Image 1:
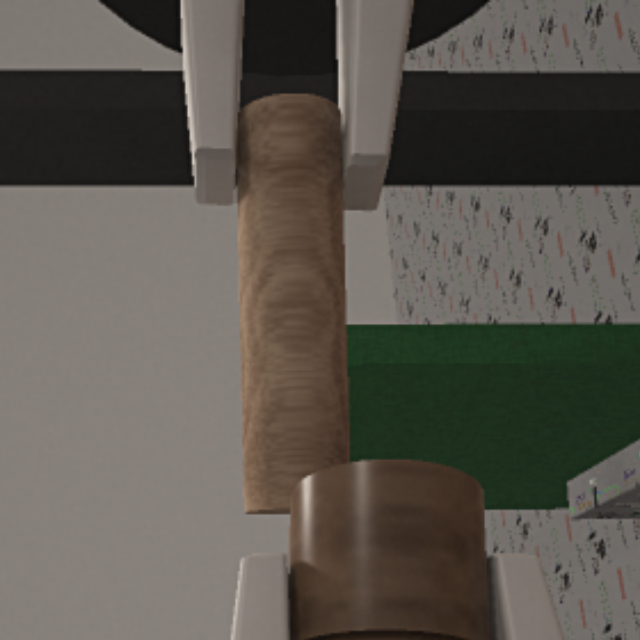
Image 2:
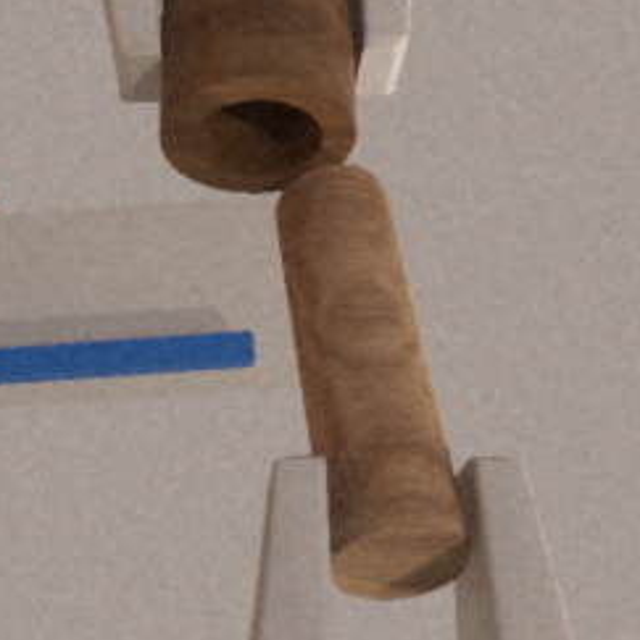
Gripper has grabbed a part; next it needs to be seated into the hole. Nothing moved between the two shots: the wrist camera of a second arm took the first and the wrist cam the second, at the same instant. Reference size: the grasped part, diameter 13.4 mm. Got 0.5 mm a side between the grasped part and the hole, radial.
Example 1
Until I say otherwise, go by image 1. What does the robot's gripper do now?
Tilt the part's back end 19° farther from the camera, pivoting on its tip. Move the part 10 mm right and 9 mm closer to the camera. Then push it straight in.
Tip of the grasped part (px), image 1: (297, 511)
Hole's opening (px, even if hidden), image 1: (385, 499)
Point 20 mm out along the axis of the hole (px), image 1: (383, 347)
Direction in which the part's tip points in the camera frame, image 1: [0.02, 1.00, -0.02]
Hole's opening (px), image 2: (257, 140)
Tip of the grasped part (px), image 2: (331, 209)
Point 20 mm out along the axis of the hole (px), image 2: (259, 303)
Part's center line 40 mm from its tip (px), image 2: (384, 479)
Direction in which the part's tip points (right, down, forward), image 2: [-0.06, -0.81, 0.58]
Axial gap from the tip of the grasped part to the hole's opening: 2 mm
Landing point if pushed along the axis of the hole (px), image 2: (330, 192)
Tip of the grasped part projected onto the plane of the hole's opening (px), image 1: (297, 528)
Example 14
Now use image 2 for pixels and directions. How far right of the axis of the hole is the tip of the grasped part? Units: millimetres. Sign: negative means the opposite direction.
8
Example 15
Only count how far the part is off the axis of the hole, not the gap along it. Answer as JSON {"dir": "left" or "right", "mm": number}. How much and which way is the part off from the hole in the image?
{"dir": "right", "mm": 8}
